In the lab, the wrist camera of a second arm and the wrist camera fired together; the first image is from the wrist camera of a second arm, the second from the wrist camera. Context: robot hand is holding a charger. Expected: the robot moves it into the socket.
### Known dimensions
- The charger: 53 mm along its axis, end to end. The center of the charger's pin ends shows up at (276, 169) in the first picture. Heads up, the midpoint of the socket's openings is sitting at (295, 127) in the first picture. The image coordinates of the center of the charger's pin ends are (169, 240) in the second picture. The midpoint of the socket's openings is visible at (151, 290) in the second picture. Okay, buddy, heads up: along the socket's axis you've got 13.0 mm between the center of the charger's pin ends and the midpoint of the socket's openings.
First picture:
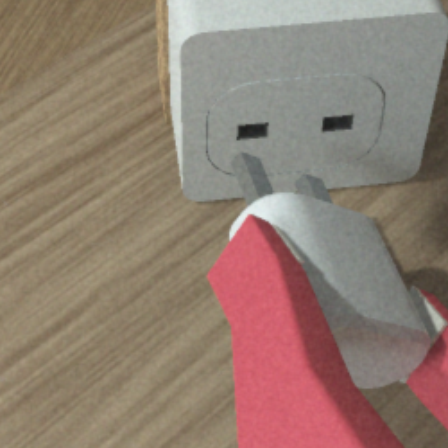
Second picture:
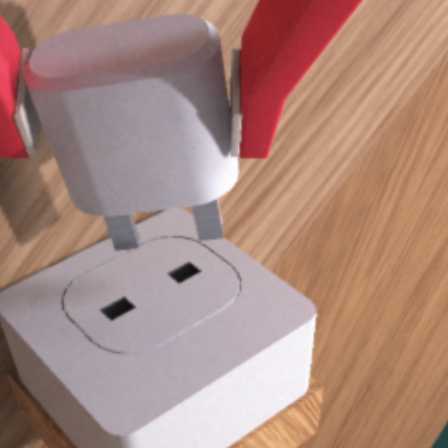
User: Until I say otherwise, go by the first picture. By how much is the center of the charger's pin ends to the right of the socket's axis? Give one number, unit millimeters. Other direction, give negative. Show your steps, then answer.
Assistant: Leading end at (276, 169), socket at (295, 127)
Gap along the axis ≈ 13.0 mm
Pushed straight in, it lands at (267, 129)
Its miss has a component of 27.3 px to the left
Scale that way ≈ 3.94 px/mm
Offset = 27.3 / 3.94 = 6.9 mm
Answer: -6.9
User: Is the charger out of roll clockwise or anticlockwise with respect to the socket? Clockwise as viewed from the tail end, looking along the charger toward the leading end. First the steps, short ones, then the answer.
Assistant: Across its leading end, its midline runs from (271, 174) to (282, 164)
Matched to the socket, that would run from (276, 174) to (277, 164)
So it's rolled about 39° clockwise
Answer: Clockwise
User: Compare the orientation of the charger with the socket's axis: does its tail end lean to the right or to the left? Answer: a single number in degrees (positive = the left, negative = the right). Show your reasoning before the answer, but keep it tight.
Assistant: Leading end at (276, 169)
50 mm back along its center line: (352, 346)
If it were straight, that would be at (318, 352)
The difference has a component of 34.3 px to the right
At about 4.71 px/mm, that's 34.3 / 4.71 = 7.3 mm
Its tail end leans asin(7.3 / 50) = 8° that way, so its leading end points to the left
Answer: -8
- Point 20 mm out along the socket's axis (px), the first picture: (310, 189)
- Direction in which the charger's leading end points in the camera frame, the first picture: [-0.26, -0.66, 0.70]
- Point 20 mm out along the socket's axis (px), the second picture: (144, 229)
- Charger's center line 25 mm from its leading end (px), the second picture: (148, 161)
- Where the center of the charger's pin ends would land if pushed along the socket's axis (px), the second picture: (172, 278)
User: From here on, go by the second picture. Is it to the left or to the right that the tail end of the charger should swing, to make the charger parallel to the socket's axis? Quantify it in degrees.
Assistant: 7° right
